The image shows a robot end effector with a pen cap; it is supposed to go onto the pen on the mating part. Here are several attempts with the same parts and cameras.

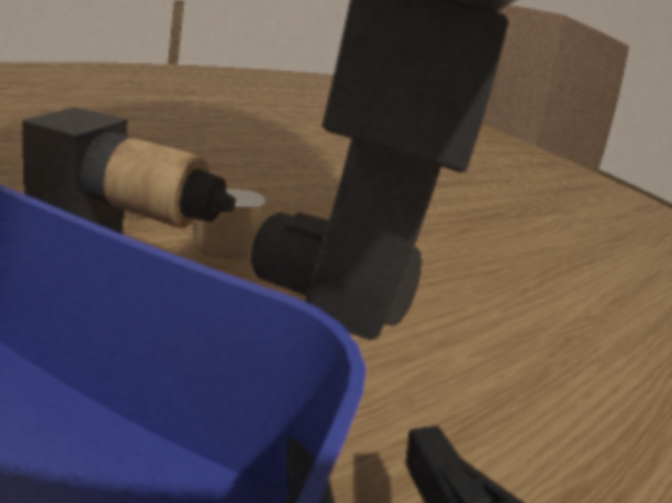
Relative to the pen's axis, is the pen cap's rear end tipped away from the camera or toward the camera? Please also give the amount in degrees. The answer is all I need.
21° toward
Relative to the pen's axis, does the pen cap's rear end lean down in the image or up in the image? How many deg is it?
0°
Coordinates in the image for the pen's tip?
(232, 204)
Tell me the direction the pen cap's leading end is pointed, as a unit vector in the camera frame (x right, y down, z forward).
[-0.74, -0.16, 0.65]

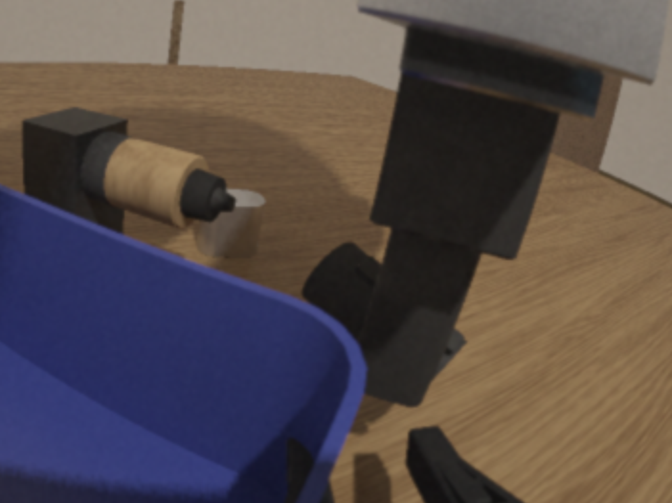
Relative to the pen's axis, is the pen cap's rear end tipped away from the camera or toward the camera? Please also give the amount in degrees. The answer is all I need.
13° toward
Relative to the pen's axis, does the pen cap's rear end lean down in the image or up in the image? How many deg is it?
24° down
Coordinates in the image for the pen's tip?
(232, 204)
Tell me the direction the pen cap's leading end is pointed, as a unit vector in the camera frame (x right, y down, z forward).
[-0.63, -0.56, 0.54]

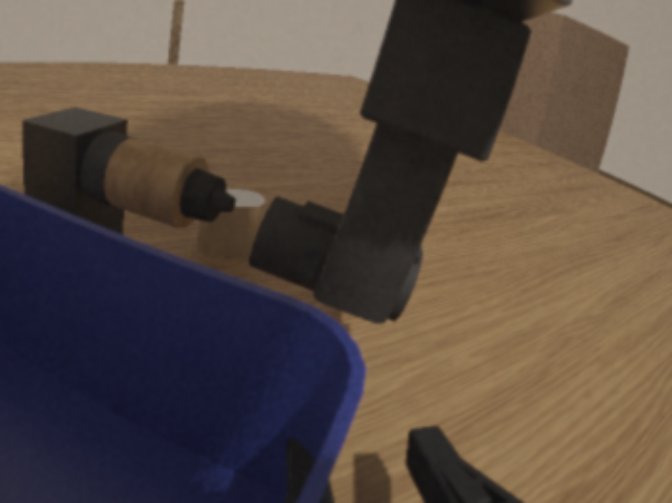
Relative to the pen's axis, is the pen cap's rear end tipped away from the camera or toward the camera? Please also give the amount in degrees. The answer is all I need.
7° away
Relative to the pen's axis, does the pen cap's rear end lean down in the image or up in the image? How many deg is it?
5° down
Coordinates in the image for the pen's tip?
(232, 204)
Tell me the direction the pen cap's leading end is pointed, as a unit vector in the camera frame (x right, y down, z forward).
[-0.91, -0.34, 0.22]

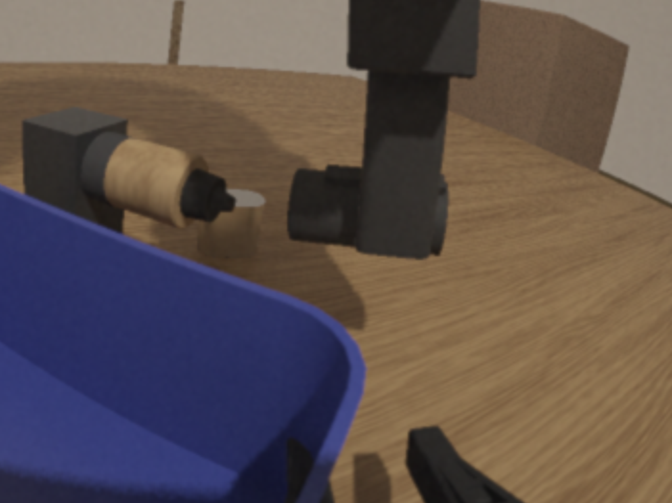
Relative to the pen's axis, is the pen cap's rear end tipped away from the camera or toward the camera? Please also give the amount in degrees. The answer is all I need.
3° away
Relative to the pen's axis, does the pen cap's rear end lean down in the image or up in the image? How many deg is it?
9° up
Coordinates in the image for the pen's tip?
(232, 204)
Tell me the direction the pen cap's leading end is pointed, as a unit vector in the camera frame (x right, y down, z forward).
[-0.96, -0.09, 0.28]

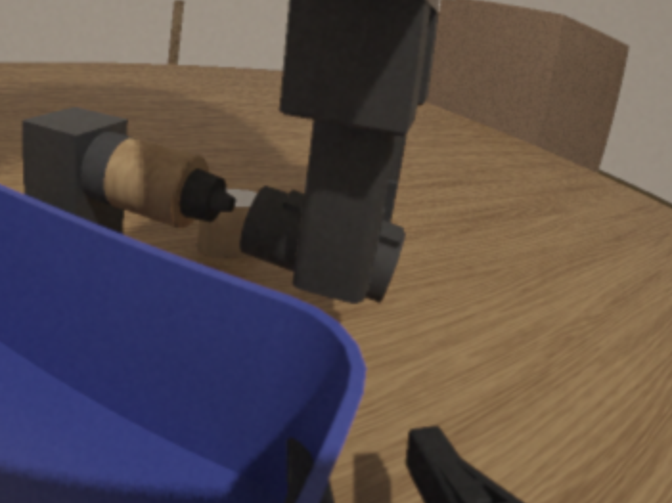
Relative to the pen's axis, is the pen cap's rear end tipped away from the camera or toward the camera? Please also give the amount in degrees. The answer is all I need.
4° away
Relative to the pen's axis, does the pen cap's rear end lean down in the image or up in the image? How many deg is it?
3° down
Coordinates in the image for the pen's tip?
(232, 204)
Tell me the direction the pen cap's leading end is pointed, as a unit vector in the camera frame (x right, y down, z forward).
[-0.91, -0.31, 0.28]

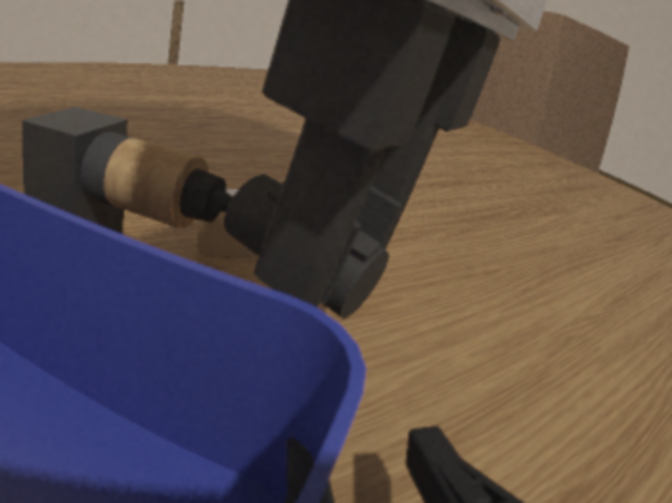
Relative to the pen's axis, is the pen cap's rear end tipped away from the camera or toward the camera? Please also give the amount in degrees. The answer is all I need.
13° toward
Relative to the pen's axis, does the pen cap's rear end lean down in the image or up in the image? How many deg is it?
16° down
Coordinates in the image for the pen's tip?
(232, 204)
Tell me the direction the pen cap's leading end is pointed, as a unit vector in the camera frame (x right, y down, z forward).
[-0.70, -0.46, 0.54]

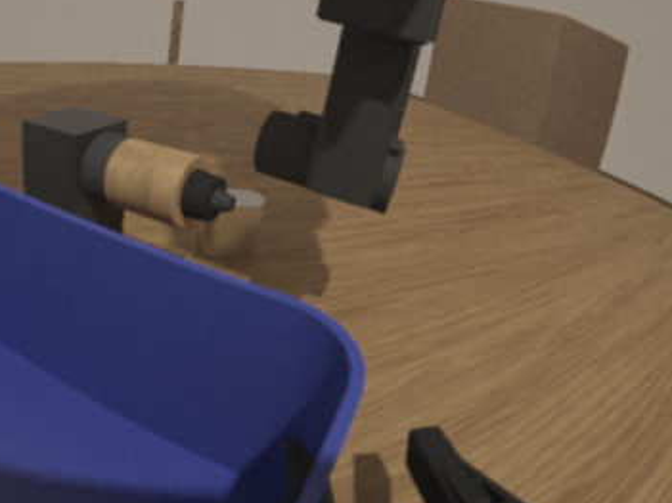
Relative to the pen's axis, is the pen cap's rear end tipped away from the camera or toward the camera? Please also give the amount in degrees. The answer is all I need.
1° away
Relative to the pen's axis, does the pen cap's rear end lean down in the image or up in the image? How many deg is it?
4° down
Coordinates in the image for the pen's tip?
(232, 204)
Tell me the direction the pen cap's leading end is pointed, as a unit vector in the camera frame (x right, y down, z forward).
[-0.90, -0.30, 0.32]

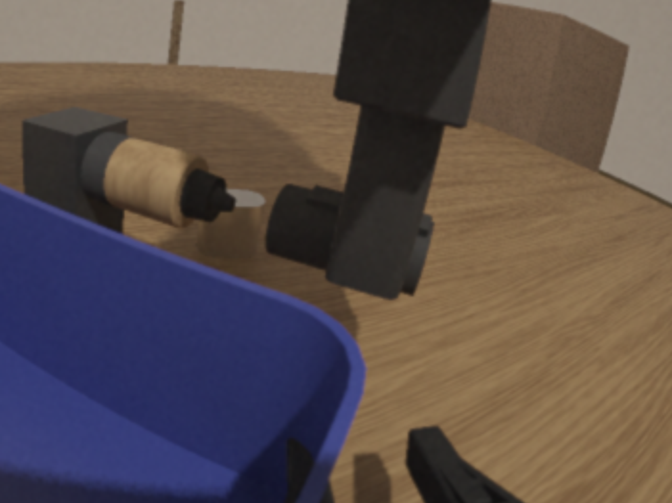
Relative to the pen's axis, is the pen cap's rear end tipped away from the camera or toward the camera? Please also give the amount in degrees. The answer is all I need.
0°
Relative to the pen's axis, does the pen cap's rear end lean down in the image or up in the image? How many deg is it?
0°
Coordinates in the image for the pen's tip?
(232, 204)
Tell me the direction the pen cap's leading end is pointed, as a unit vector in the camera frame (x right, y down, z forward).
[-0.91, -0.24, 0.34]
